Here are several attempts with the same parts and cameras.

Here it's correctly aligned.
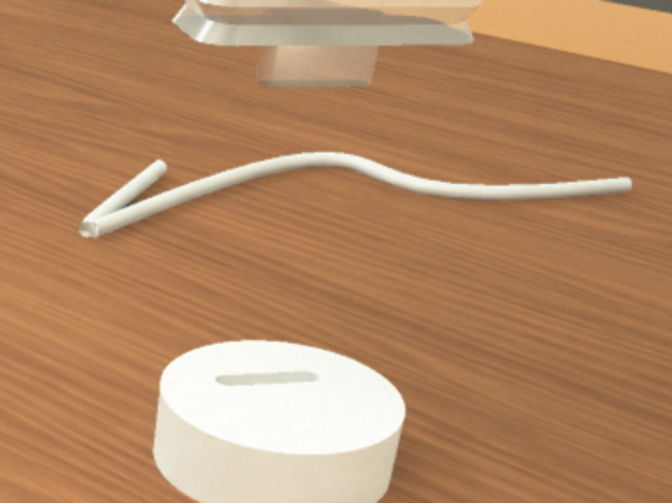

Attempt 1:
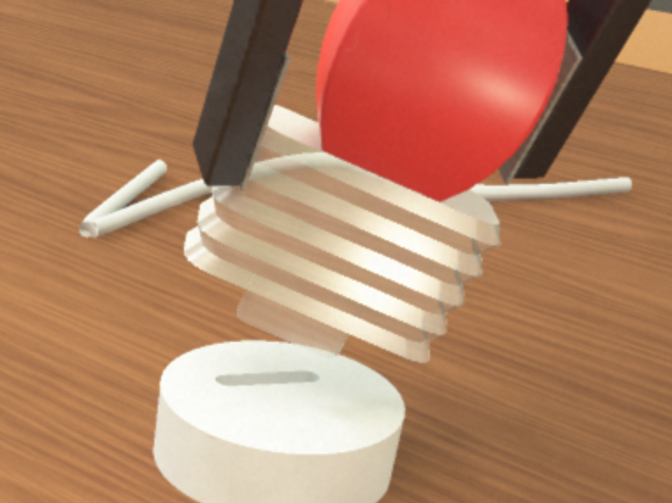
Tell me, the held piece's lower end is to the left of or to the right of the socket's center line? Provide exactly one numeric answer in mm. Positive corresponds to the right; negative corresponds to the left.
2.2
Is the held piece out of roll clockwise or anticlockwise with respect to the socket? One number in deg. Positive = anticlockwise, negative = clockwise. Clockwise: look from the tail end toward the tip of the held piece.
-20
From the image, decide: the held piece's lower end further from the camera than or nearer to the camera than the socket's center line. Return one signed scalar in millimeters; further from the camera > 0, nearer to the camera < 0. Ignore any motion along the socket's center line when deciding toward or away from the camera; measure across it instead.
-5.5
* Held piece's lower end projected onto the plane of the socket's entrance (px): [276, 391]
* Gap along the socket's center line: 12.5 mm

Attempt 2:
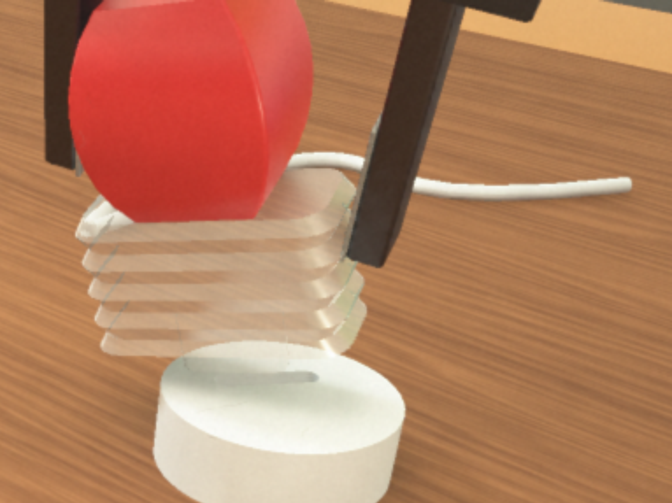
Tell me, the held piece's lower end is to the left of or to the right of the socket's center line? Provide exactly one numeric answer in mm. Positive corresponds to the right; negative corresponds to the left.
-6.6
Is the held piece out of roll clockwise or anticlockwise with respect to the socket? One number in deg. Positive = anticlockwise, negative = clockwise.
-36
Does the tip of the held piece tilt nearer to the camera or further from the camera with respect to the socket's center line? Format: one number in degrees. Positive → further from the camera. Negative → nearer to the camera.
6
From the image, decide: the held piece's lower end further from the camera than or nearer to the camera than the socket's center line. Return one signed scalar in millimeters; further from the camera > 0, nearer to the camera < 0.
-4.1
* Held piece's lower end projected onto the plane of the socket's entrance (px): [234, 383]
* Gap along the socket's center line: 3.7 mm

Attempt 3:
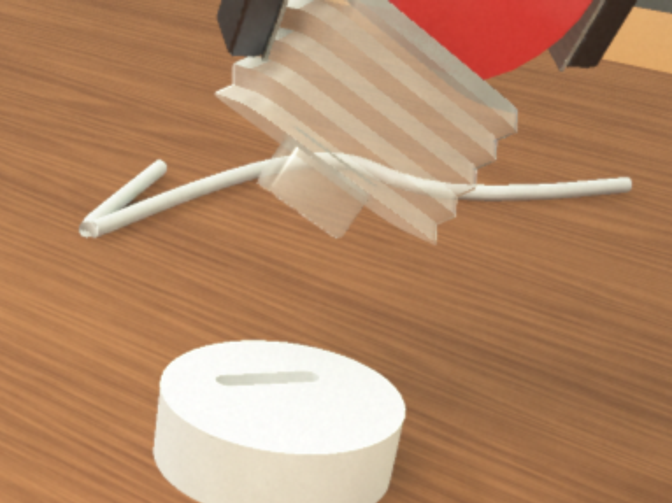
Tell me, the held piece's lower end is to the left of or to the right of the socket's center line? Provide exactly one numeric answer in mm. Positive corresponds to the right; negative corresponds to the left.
0.9
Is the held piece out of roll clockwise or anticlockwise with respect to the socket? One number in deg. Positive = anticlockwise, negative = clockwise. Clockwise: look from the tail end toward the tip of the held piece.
0
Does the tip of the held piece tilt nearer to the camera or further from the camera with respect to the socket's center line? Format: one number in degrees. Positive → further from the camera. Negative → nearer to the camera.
-22
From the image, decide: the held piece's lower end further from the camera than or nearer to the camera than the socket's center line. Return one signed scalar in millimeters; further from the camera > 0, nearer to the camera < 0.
5.5
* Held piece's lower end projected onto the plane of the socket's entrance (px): [273, 367]
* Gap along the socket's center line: 34.2 mm

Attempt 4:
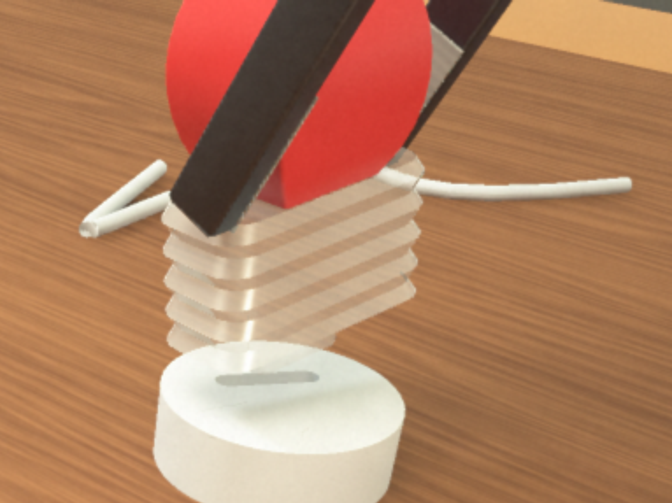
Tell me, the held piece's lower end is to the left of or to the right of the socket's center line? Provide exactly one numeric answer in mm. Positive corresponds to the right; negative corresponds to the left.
4.2
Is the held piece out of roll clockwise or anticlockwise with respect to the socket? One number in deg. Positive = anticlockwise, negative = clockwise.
23
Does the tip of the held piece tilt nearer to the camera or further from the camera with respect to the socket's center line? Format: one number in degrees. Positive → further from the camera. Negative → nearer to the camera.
4
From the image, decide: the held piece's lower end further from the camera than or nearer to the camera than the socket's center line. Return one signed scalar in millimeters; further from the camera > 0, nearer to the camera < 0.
-2.5
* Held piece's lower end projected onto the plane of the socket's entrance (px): [286, 386]
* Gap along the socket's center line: 7.0 mm

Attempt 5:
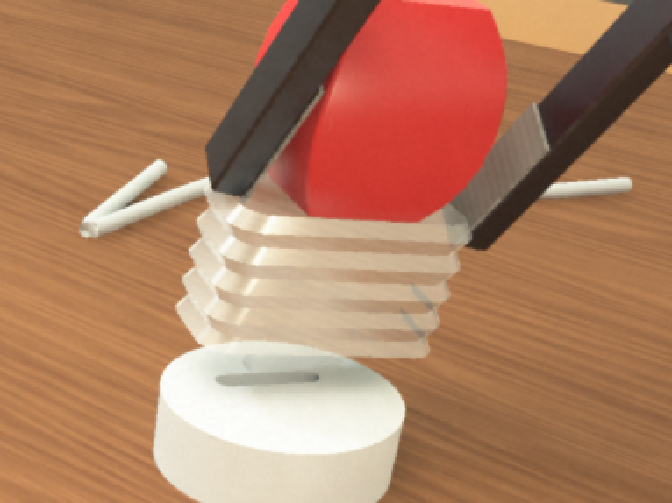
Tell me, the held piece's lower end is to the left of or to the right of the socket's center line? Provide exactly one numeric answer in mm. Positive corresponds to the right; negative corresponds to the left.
4.5
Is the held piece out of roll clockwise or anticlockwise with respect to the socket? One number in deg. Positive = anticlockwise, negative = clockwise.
3
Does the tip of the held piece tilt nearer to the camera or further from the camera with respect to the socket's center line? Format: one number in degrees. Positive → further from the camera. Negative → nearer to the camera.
1
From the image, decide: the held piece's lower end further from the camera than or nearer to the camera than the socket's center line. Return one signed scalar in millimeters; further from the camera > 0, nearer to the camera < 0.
3.8
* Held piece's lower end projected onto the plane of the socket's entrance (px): [290, 373]
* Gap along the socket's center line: 1.2 mm

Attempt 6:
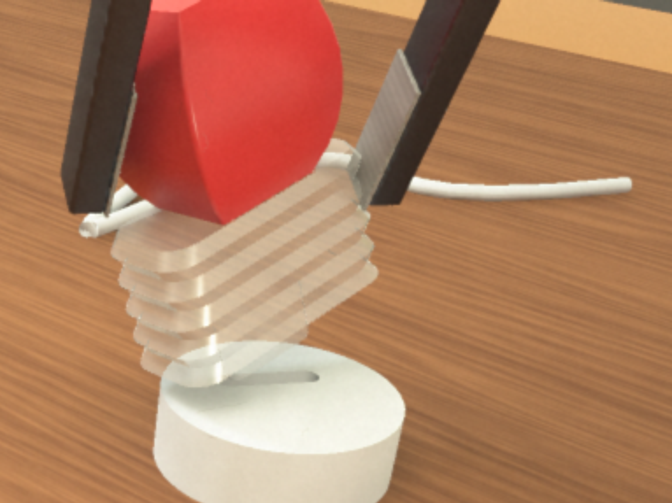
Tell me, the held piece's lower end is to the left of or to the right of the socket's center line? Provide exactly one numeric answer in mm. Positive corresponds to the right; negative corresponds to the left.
-0.7
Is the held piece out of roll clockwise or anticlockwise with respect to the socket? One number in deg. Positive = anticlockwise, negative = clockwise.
24
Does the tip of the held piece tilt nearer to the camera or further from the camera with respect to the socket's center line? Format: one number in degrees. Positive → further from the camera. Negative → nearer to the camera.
7
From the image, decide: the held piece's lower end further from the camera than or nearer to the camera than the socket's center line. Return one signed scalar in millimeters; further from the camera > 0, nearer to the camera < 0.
2.3
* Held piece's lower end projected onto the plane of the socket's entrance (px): [264, 373]
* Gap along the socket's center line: 4.2 mm

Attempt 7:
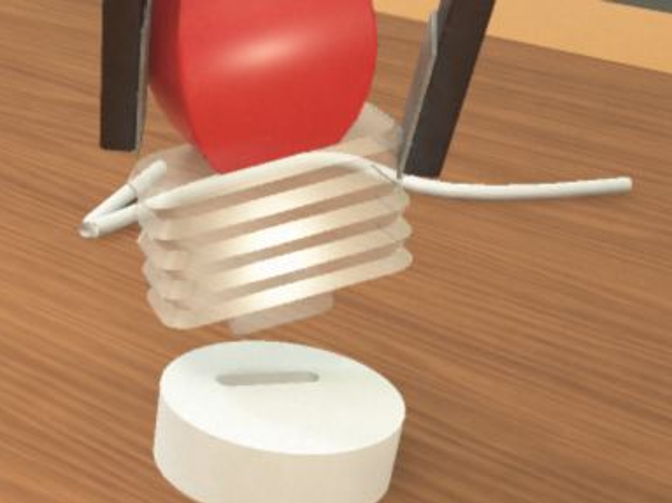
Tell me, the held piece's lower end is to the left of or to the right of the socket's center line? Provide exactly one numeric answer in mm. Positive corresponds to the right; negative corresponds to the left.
0.9
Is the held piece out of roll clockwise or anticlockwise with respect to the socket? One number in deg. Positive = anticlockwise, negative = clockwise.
0
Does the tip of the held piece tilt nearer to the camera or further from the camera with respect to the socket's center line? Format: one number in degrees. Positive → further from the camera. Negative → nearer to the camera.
5
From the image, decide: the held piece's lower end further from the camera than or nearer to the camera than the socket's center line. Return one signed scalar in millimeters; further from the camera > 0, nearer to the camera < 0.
5.9
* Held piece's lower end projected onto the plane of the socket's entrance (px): [273, 366]
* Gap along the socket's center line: 11.1 mm
